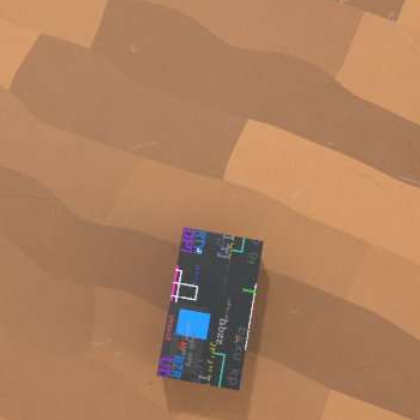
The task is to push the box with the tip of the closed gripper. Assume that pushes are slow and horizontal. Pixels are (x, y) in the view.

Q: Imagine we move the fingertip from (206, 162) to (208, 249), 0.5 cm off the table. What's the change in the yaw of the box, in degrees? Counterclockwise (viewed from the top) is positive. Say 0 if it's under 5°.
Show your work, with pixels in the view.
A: In the view, it goes mostly down.
The center of mass is at (209, 306).
The push's line passes through the center of mass.
Pushing down, through the center of mass, slides it with almost no turn.
Answer: 0
